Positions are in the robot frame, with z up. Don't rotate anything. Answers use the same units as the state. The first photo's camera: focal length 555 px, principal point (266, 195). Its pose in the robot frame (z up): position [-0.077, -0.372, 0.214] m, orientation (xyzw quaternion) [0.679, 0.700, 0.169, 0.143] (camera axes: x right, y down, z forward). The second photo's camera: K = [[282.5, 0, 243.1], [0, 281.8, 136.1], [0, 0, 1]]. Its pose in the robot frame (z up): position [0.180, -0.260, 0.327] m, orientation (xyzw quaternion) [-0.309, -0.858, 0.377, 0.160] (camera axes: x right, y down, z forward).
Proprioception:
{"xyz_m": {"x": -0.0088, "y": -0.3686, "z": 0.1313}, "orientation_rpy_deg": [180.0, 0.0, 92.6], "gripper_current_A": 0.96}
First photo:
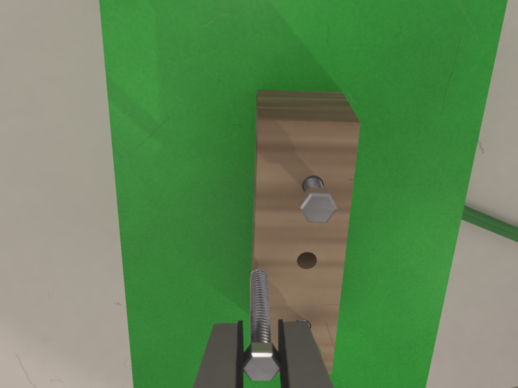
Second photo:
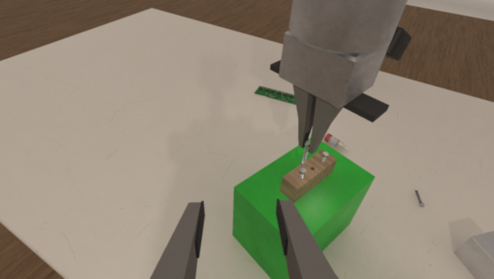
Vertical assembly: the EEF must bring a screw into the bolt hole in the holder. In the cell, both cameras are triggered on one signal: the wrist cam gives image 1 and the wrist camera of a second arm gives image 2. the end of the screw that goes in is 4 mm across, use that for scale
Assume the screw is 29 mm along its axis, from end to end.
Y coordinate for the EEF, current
-0.3686 m

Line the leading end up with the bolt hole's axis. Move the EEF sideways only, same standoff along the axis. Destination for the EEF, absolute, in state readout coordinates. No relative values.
{"x": -0.0117, "y": -0.3579, "z": 0.1313}
